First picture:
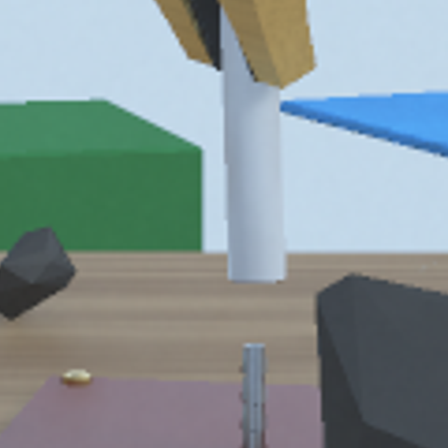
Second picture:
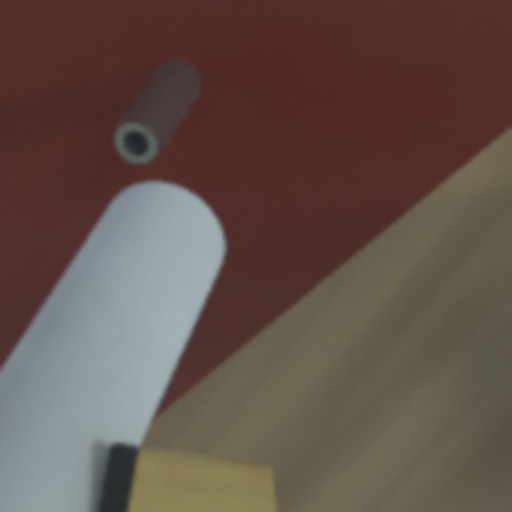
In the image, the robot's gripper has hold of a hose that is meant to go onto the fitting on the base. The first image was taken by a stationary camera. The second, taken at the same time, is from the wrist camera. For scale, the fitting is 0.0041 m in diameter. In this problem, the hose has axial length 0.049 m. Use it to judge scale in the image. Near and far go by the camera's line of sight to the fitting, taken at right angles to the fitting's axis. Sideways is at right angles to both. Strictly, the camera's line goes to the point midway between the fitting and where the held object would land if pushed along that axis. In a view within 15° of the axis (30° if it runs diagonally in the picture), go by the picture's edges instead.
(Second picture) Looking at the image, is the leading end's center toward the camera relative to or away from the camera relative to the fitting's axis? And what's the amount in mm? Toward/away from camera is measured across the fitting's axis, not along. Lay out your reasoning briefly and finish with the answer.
The second picture: leading end at (165, 237), fitting at (136, 143)
The first picture: leading end at (257, 279), fitting at (254, 345)
Let g be the gap along the axis, d the offset away from the second picture's camera, and s the offset to the right in the second picture
s ≈ 5.2 mm
In the second picture it looks 4.4 mm out along the axis: 0.39 g + 0.92 d - 0.05 s = 4.4
In the first picture it looks 9.9 mm out along the axis: 0.98 g - 0.02 d - 0.19 s = 9.9
Solving: g = 11.1 mm, d = 0.4 mm
=> Away, 0.4 mm

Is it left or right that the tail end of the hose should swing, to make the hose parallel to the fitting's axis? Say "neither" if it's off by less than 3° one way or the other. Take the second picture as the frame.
neither

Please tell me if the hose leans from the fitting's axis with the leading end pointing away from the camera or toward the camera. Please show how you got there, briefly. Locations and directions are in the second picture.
If it were straight, the hose would be seen about 26° from end-on
It's seen about 28° from end-on
Its tail end leans 28 - 26 = 2° away from the camera, so its leading end points toward the camera
=> Toward
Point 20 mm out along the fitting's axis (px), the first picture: (255, 215)
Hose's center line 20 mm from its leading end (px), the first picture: (253, 148)
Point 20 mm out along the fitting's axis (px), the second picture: (71, 239)
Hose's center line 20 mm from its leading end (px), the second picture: (94, 366)
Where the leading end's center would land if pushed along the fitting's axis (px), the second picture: (193, 184)
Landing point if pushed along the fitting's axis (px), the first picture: (256, 352)

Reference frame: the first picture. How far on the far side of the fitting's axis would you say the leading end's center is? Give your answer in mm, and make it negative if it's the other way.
-5.2

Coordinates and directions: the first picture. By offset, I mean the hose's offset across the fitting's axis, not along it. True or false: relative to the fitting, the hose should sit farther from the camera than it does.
True
